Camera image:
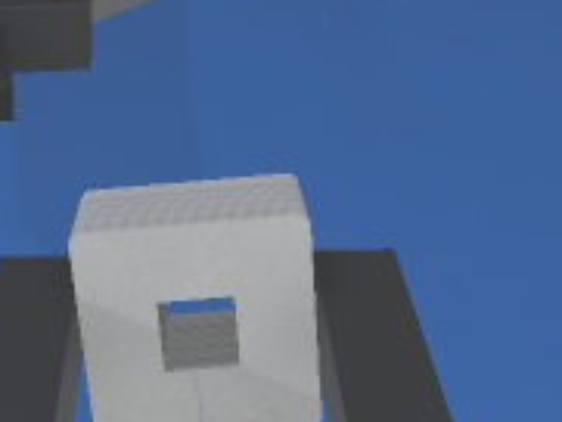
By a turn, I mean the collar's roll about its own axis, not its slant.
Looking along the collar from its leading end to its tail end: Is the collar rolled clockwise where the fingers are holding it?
yes
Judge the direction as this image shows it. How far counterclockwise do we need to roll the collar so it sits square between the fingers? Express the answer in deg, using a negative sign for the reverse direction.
-4
